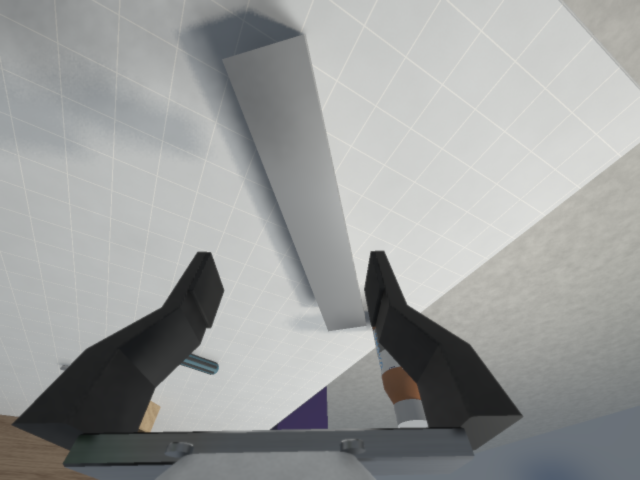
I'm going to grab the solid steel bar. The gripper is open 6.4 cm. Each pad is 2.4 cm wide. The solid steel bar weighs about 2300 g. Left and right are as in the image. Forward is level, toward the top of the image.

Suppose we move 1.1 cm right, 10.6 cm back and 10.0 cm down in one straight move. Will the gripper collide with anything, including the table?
Yes

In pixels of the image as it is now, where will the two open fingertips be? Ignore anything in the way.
[285, 273] and [349, 273]

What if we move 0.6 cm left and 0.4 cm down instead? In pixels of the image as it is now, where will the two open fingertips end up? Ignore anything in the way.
[208, 265] and [352, 264]

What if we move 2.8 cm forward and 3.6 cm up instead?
[148, 297] and [401, 295]

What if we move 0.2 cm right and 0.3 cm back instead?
[226, 277] and [371, 276]

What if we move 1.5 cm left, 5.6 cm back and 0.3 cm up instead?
[214, 347] and [329, 345]

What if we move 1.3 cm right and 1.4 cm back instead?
[253, 293] and [390, 291]

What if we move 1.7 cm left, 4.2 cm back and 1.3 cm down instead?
[212, 307] and [324, 306]

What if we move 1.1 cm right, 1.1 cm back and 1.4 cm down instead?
[255, 267] and [382, 266]

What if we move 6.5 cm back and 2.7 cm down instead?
[254, 311] and [349, 310]
